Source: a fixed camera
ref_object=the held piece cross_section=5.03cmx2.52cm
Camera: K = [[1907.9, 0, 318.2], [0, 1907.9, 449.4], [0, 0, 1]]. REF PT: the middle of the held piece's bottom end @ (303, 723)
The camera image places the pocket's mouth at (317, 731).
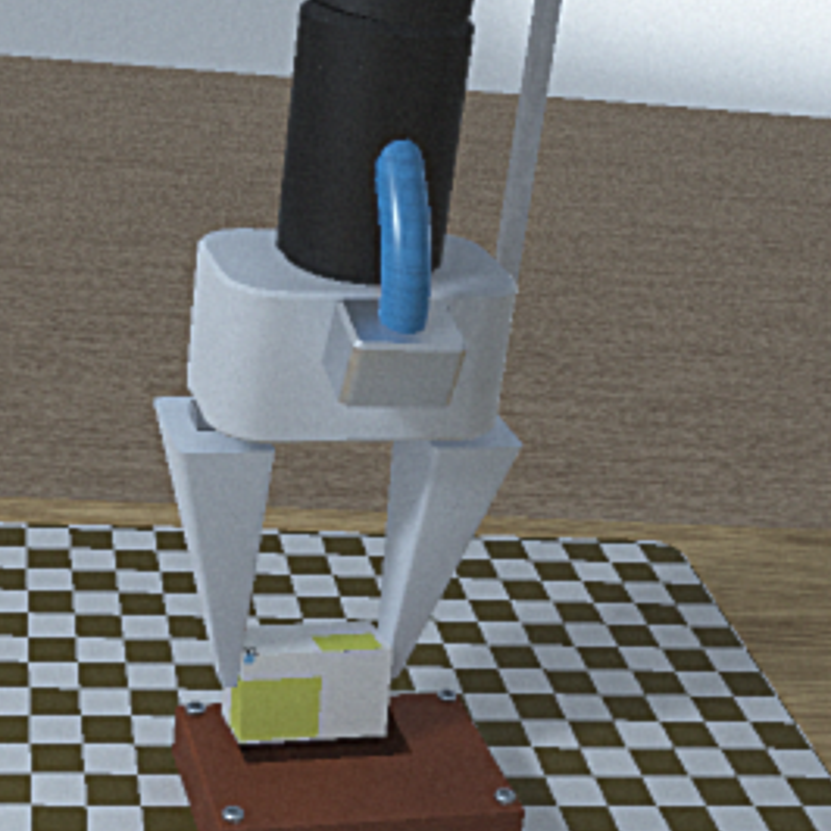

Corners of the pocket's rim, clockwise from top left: (224, 709), (385, 701), (413, 754), (245, 763)
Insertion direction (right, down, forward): [-0.11, 0.90, 0.41]
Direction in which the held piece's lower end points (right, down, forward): [-0.06, 0.96, 0.27]
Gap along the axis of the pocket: 3.4 mm
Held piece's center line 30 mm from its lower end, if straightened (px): (312, 646)
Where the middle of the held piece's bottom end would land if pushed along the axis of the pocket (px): (302, 732)
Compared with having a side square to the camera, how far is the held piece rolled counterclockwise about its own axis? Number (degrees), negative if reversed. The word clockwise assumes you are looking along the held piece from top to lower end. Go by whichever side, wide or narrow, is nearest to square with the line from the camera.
17
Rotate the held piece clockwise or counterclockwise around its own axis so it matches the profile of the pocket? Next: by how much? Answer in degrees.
Clockwise, 1 deg
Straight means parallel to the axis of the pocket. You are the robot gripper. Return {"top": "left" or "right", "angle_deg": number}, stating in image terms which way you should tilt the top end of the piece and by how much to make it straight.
{"top": "right", "angle_deg": 3}
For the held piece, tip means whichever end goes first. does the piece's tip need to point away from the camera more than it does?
yes
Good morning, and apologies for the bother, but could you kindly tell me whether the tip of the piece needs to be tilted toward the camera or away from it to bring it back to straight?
Away
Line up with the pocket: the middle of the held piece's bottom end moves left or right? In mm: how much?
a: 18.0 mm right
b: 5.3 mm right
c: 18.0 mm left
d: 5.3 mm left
b
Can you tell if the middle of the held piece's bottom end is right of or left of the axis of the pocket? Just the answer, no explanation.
Left
